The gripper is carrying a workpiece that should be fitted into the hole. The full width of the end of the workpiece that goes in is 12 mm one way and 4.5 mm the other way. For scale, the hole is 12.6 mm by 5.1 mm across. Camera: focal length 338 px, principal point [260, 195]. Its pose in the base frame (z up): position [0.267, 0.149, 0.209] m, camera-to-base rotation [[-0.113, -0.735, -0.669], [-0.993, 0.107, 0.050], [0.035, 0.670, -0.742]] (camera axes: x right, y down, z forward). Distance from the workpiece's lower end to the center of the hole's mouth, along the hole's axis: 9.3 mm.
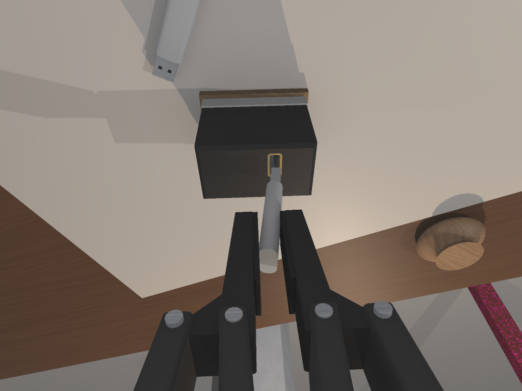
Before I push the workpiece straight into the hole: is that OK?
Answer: No. Swing the workpiece's back end 7.3° right, pivoting on its tip. Then push it straight in.

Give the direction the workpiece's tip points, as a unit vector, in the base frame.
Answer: [-0.02, -0.13, -0.99]

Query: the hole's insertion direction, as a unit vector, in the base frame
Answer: [0.00, 0.00, -1.00]
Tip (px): [276, 177]
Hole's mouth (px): [274, 165]
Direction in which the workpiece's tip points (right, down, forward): [0.09, -0.66, 0.74]
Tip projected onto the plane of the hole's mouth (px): [275, 165]
